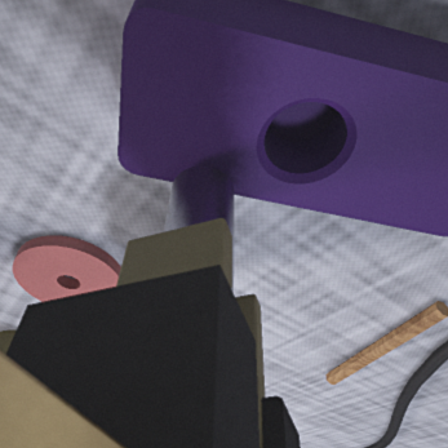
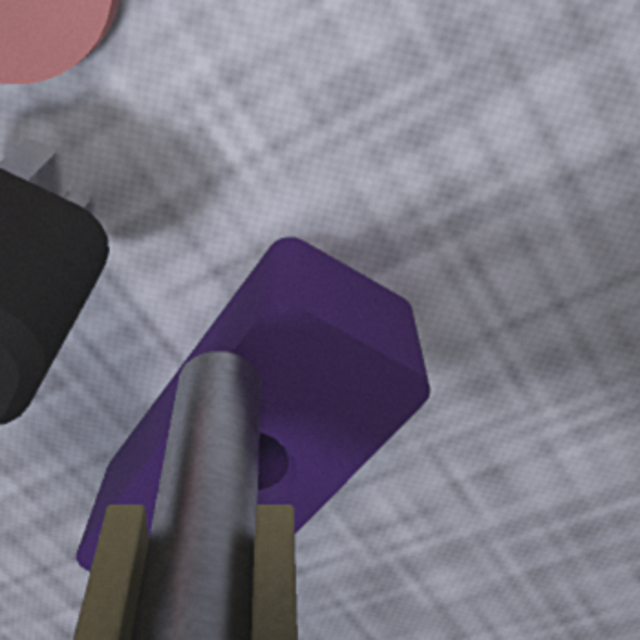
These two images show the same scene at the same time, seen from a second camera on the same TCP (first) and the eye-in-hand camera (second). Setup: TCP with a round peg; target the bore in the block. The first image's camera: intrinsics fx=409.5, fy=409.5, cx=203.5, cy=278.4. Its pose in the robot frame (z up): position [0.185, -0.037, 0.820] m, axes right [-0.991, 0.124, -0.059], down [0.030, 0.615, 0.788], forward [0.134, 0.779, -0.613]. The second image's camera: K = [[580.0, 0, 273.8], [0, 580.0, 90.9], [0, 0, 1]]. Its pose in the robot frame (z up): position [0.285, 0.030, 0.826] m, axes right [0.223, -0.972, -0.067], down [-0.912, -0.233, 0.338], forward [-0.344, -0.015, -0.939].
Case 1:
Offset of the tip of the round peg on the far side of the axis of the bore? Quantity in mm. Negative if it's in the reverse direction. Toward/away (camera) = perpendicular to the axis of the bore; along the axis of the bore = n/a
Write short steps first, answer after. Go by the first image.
The first image: tip at (202, 193), bore at (305, 145)
The second image: tip at (219, 382), bore at (245, 468)
Let g be the gap along the axis, d the offset away from the first image's camera, and s the offset to the right in the first image
s ≈ -23.0 mm
In the first image it looks 5.3 mm out along the axis: 0.57 g + 0.8 d + 0.17 s = 5.3
In the second image it looks -12.4 mm out along the axis: 0.8 g - 0.08 d + 0.59 s = -12.4
Solving: g = 2.4 mm, d = 9.8 mm
Answer: 9.8
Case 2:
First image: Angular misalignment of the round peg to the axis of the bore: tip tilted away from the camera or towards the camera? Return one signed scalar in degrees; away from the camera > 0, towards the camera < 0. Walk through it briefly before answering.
If it were straight, the round peg would be seen about 40° from end-on
It's seen about 36° from end-on
Its back end leans 40 - 36 = 4° towards the camera, so its tip points away from the camera
Answer: 4
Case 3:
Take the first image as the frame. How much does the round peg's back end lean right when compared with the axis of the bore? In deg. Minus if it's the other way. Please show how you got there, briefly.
Tip at (202, 193)
10 mm back along its center line: (200, 221)
If it were straight, that would be at (200, 223)
The difference has a component of 0.6 px right
At about 4.52 px/mm, that's 0.6 / 4.52 = 0.1 mm
Its back end leans asin(0.1 / 10) = 1° that way, so its tip points left
Answer: 1
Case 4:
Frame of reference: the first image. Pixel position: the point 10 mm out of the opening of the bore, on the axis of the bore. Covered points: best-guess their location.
(310, 174)
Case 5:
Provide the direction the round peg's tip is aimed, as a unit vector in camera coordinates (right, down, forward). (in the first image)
[0.05, -0.74, 0.67]
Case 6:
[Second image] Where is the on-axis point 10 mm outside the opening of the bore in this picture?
(238, 519)
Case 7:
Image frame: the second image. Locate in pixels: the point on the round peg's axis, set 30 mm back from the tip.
(200, 569)
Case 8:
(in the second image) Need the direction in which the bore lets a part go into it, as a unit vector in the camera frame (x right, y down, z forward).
[0.07, -0.34, 0.94]
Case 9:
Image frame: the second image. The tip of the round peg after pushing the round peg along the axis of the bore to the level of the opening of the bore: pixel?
(222, 371)
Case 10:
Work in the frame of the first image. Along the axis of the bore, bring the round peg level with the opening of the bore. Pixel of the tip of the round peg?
(203, 186)
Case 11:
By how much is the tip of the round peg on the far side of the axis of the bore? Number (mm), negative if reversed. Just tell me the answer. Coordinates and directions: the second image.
-23.9
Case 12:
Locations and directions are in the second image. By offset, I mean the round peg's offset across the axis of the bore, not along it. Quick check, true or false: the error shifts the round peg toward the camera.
True
